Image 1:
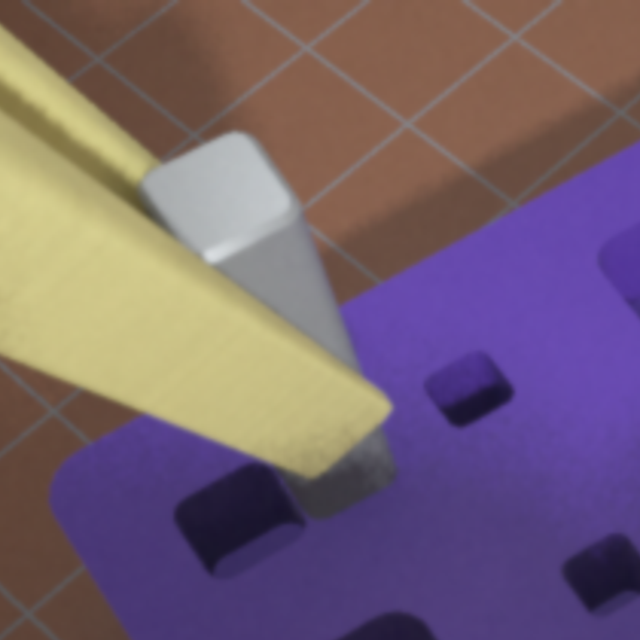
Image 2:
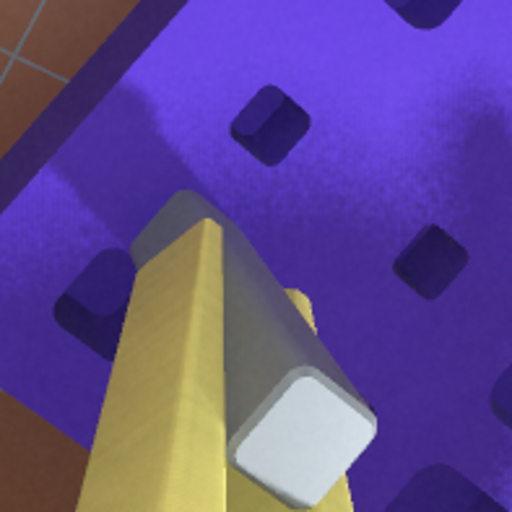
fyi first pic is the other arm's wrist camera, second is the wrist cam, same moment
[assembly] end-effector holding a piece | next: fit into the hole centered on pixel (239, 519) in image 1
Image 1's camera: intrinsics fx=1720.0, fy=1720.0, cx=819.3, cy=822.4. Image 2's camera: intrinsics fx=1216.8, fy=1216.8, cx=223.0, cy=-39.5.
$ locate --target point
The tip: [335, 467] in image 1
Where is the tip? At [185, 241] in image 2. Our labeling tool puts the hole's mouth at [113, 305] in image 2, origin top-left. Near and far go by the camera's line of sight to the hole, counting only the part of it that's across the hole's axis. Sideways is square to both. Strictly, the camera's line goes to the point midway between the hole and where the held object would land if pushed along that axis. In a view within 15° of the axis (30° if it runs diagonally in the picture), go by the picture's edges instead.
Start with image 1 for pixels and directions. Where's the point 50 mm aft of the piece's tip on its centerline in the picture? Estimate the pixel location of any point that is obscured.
[240, 247]
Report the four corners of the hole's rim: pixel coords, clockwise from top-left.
[165, 508], [261, 454], [314, 531], [216, 587]
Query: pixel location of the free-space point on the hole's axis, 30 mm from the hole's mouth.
[163, 398]
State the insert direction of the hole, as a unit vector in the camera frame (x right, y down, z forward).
[0.01, 0.36, 0.93]
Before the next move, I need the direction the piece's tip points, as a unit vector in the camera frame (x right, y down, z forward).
[-0.04, 0.33, 0.94]
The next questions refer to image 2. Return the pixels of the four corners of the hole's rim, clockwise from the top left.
[109, 239], [181, 295], [118, 369], [44, 314]
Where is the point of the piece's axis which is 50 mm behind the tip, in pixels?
[279, 400]
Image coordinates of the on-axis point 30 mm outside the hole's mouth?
[139, 396]
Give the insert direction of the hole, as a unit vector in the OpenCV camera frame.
[-0.21, -0.16, 0.97]
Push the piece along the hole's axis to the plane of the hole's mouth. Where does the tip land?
[183, 238]
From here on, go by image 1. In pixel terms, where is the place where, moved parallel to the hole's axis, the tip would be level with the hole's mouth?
[338, 473]
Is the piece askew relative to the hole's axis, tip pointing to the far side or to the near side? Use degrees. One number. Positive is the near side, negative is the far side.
-3
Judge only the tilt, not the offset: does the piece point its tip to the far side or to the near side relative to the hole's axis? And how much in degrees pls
Far side, 3°
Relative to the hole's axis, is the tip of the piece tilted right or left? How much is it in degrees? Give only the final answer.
Left, 2°
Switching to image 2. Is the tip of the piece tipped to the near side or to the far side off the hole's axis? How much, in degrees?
Near side, 2°
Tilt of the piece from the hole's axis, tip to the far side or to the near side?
Near side
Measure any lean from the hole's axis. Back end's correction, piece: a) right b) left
b
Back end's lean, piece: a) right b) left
a
